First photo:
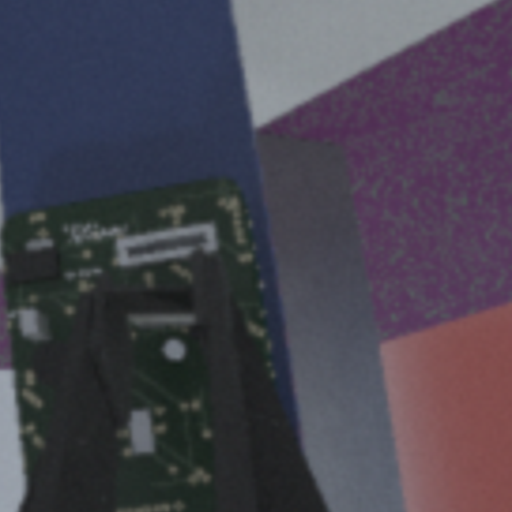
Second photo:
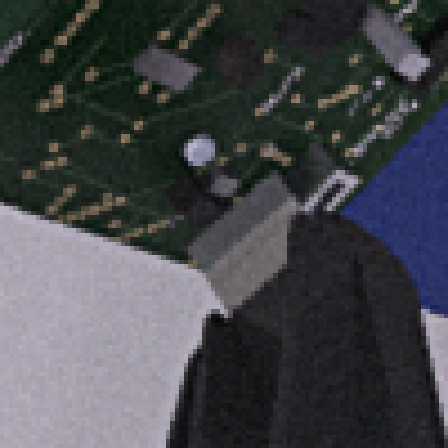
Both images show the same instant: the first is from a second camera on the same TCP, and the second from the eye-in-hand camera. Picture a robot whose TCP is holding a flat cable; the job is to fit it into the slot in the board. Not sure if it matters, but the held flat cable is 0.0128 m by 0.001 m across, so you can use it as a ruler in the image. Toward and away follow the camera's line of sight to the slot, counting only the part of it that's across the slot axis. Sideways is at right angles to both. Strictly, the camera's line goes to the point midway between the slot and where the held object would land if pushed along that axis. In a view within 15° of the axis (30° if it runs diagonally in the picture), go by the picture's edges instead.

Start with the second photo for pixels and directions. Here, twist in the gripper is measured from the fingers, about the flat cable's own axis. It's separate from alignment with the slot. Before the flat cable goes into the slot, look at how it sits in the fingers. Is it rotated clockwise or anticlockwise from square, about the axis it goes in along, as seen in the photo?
It's rotated clockwise from square.

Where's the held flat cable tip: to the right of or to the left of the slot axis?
Left

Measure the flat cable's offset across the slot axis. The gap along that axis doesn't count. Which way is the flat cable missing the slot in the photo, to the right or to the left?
It's missing it to the left.

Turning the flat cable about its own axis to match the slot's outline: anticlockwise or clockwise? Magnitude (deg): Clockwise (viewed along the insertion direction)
Anticlockwise, 8.3 degrees

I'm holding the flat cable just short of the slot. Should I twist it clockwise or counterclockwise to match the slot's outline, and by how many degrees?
Counterclockwise, 8.3 degrees.

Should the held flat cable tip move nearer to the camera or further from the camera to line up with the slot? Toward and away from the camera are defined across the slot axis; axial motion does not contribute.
Further

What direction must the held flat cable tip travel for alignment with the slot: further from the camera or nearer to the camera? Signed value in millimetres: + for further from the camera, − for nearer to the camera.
12.7
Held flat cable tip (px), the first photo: (178, 322)
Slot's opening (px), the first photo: (166, 244)
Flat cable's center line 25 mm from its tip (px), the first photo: (150, 293)
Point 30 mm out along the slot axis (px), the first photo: (130, 196)
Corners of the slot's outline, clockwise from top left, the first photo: (126, 246), (205, 233), (206, 242), (127, 256)
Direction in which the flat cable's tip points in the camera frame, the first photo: [0.19, 0.26, 0.95]
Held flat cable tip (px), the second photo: (232, 211)
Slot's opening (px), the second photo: (301, 225)
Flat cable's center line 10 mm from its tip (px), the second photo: (276, 276)
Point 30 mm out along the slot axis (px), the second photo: (438, 420)
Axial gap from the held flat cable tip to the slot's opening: 1.8 mm
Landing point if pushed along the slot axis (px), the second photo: (224, 199)
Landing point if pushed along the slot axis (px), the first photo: (179, 324)
